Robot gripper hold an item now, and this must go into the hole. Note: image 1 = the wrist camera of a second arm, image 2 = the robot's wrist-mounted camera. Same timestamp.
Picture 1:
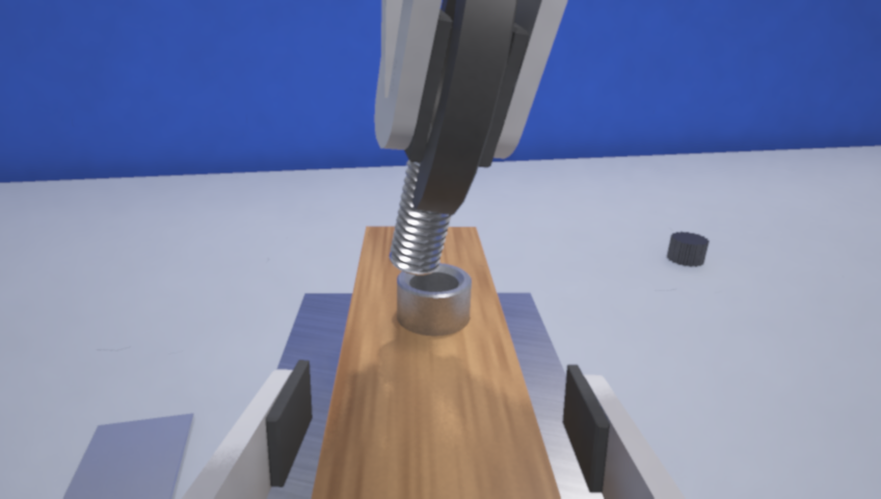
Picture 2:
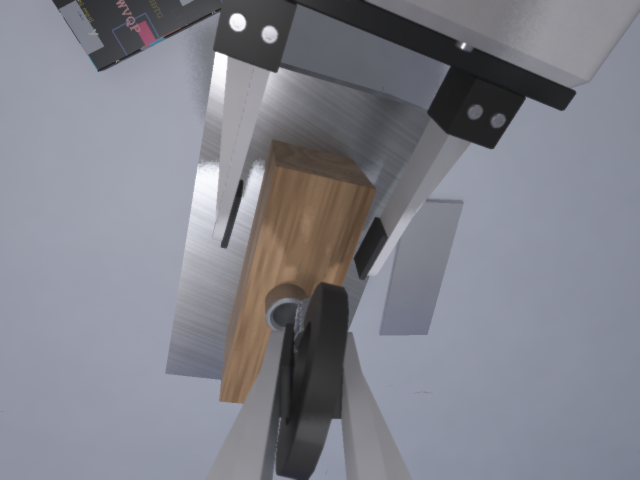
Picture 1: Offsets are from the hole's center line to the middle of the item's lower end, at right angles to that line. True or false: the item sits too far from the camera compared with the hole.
False
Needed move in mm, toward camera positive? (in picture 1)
-11 mm
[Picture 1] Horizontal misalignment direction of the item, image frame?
left
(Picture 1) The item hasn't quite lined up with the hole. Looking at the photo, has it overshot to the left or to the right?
It has overshot to the left.
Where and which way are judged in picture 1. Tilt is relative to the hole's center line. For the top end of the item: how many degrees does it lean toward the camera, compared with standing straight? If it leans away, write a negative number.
+10°
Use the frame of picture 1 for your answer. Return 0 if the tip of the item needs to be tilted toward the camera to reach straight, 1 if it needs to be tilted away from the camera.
0
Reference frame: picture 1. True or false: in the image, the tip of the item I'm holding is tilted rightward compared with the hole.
False
